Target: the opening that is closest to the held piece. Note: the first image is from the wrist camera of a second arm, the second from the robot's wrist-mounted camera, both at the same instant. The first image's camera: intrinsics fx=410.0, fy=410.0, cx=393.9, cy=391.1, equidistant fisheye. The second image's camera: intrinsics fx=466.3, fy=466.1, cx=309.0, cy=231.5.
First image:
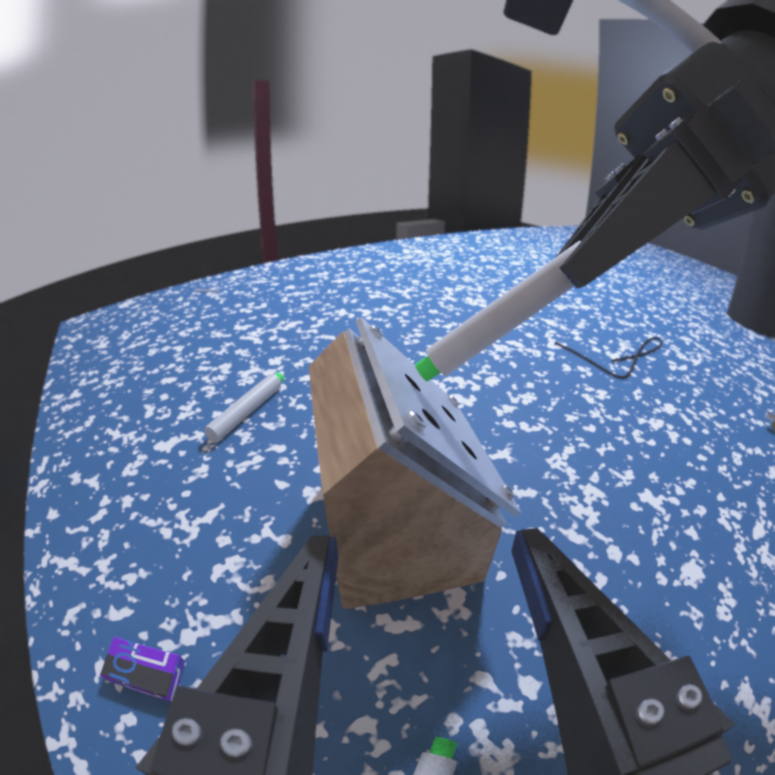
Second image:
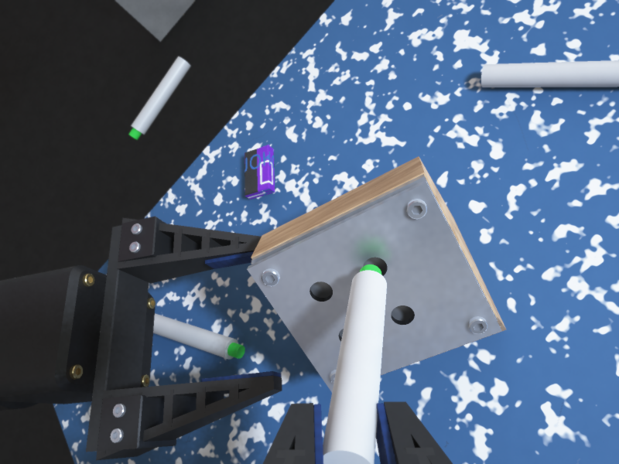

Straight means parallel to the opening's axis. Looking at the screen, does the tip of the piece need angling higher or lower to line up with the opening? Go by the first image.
Lower

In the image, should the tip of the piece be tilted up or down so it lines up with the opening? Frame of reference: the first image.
down

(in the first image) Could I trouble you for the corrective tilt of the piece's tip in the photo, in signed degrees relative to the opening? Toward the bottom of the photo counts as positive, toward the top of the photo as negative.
+7.0°

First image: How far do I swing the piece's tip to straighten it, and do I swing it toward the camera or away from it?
3.3°, toward the camera

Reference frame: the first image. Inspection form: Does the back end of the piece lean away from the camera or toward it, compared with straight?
The back end leans 3.3° toward the camera.

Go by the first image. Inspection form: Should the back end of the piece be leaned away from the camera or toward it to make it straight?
The back end should be leaned 3.3° away from the camera.

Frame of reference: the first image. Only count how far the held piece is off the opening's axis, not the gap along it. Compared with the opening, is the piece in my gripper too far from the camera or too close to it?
It's too close to the camera.

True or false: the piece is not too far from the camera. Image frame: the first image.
True

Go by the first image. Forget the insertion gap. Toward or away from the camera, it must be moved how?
Away from the camera
